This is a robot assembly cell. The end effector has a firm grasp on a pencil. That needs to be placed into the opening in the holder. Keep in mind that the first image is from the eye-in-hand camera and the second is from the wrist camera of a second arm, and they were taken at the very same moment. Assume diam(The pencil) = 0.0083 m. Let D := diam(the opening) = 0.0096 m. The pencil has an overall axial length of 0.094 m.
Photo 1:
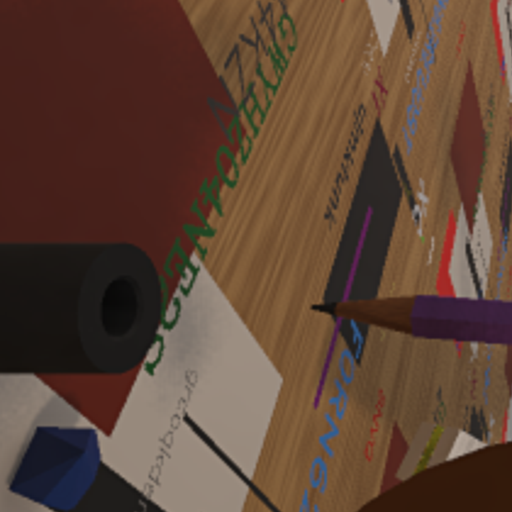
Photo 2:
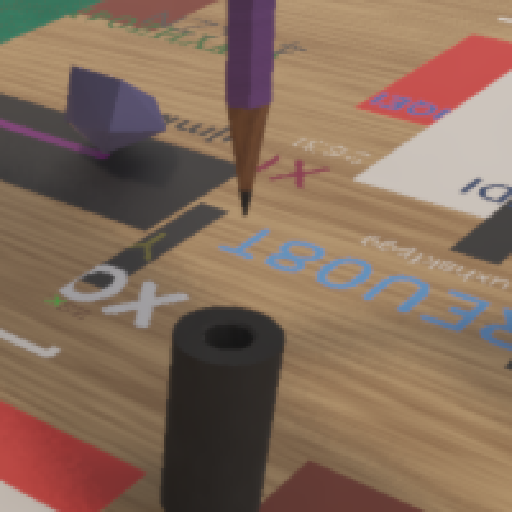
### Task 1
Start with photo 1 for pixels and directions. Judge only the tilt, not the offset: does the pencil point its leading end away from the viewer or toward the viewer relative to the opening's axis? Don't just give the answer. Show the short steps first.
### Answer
If it were straight, the pencil would be seen about 68° from end-on
It's seen about 63° from end-on
Its back end leans 68 - 63 = 5° toward the viewer, so its leading end points away from the viewer
Answer: Away
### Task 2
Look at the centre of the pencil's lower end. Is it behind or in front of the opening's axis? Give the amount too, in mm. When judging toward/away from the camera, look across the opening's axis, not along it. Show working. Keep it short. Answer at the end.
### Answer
Photo 1: leading end at (312, 307), opening at (123, 308)
Photo 2: leading end at (245, 216), opening at (228, 334)
Let g be the gap along the axis, d the offset away from photo 1's camera, and s the offset downward in photo 1
s ≈ -0.1 mm
In photo 1 it looks 28.0 mm out along the axis: 0.84 g + 0.54 d = 28.0
In photo 2 it looks 20.3 mm out along the axis: 0.85 g - 0.52 d - 0.03 s = 20.3
Solving: g = 28.5 mm, d = 7.5 mm
Answer: Behind, 7.5 mm
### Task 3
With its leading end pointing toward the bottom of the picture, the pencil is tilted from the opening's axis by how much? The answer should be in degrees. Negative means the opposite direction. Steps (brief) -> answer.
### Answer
Leading end at (312, 307)
30 mm back along its center line: (479, 320)
If it were straight, that would be at (483, 307)
The difference has a component of 13.0 px toward the bottom of the picture
At about 5.78 px/mm, that's 13.0 / 5.78 = 2.2 mm
Its back end leans asin(2.2 / 30) = 4° that way, so its leading end points toward the top of the picture
Answer: -4
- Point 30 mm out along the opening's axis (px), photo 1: (303, 308)
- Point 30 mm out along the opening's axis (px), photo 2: (244, 188)
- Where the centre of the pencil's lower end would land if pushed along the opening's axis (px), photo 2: (229, 355)
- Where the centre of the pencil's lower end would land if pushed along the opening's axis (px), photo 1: (150, 307)
